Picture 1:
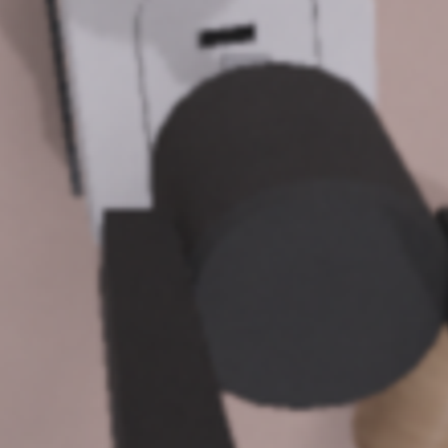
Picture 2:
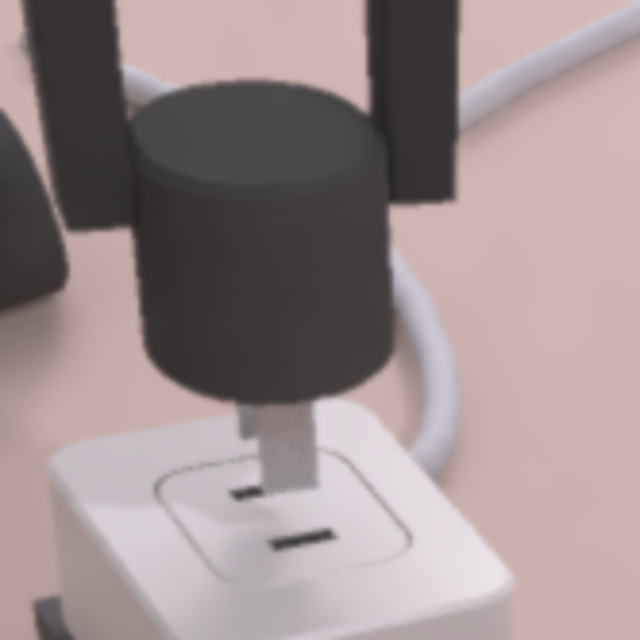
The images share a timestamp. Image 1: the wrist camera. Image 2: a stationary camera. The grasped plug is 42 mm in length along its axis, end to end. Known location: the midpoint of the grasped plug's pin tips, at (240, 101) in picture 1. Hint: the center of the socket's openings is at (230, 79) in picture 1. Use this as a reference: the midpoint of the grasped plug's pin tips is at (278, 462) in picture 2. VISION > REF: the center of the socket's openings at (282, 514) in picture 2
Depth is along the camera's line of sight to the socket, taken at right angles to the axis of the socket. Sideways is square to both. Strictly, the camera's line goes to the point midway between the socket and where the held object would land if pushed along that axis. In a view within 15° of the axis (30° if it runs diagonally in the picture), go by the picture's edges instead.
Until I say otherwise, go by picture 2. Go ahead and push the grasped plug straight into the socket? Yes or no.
No. Roll the grasped plug 9 deg anticlockwise, as seen from its tail end. Then slide it straight in.
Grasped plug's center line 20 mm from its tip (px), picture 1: (272, 186)
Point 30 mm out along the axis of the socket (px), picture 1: (280, 199)
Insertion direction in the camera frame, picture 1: [-0.01, -0.39, 0.92]
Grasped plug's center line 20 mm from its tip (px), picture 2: (267, 310)
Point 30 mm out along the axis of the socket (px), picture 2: (266, 283)
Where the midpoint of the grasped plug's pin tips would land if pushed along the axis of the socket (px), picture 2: (281, 513)
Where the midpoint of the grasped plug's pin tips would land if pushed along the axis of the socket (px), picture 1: (230, 77)
